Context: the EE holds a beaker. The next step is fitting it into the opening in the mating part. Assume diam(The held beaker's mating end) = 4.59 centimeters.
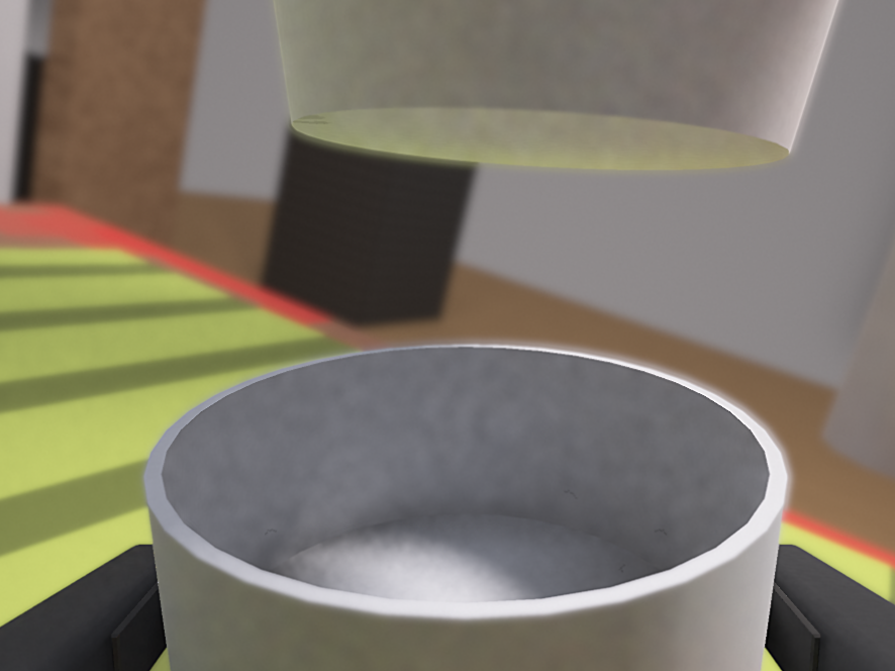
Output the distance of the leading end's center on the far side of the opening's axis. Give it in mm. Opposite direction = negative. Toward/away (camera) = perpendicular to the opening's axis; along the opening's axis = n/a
13

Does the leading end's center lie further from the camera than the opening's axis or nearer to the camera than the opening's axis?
Further

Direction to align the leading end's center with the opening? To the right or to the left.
Left

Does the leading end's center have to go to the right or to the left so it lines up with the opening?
Left

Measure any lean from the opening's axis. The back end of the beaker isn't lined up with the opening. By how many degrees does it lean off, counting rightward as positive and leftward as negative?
+3°

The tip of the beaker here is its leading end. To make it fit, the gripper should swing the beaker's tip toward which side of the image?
Right

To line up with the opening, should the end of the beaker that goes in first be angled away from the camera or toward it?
away

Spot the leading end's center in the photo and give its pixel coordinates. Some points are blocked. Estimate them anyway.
(534, 147)

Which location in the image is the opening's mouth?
(465, 430)

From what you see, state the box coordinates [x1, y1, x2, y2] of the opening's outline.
[162, 347, 768, 600]

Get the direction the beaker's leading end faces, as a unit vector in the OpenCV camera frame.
[-0.07, 0.98, 0.16]

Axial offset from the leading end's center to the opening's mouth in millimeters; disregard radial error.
24 mm

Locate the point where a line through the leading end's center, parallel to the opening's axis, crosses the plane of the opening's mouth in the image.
(528, 383)
